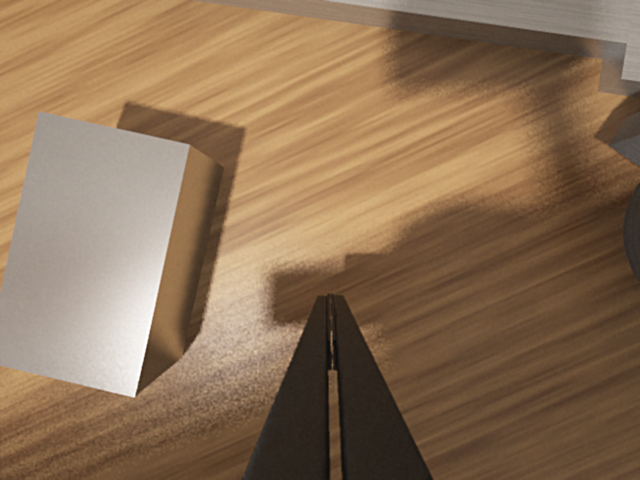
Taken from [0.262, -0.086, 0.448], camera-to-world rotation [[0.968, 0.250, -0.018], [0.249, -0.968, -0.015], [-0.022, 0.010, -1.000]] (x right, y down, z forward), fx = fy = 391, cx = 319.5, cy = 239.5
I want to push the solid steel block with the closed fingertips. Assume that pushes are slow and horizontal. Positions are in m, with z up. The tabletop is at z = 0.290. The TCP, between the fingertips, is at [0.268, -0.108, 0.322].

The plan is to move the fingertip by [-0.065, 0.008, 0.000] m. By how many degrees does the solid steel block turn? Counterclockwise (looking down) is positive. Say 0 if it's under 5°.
12
